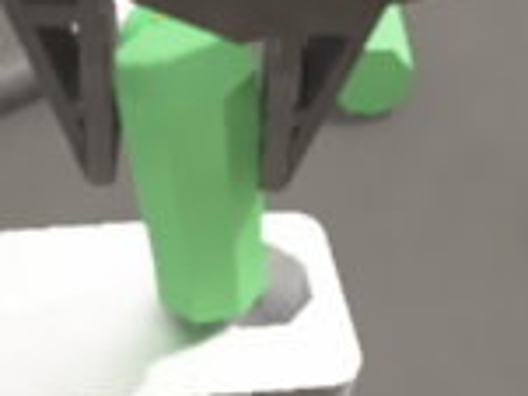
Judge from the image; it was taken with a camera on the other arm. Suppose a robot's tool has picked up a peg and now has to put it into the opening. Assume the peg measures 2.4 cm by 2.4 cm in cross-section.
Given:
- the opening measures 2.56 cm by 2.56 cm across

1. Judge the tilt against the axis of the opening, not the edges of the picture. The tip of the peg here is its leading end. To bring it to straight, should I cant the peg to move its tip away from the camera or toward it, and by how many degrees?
Tip toward the camera, 3.3°
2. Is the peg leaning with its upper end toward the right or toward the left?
Its upper end is leaning toward the left.
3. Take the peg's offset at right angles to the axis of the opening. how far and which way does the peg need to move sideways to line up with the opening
10.4 mm right
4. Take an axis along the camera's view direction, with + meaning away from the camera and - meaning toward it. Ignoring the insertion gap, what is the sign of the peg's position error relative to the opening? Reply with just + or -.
-
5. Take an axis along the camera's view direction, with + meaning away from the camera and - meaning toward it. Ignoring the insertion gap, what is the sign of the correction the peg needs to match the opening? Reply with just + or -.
+
